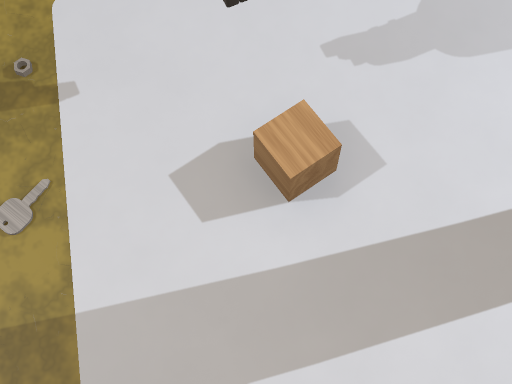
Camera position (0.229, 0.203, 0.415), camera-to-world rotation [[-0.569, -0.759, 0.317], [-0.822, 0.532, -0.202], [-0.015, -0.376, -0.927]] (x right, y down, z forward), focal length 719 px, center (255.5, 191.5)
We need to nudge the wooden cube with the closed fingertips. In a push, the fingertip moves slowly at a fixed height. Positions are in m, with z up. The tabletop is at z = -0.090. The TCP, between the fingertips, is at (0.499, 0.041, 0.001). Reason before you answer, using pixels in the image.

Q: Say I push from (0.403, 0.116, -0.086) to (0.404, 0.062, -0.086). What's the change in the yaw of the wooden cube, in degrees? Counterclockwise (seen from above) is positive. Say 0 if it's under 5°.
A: Center of mass: (296, 151)
Path: (229, 204) to (287, 166)
The line of the push goes through the center of mass.
That leaves almost no lever to turn it.
Answer: 0
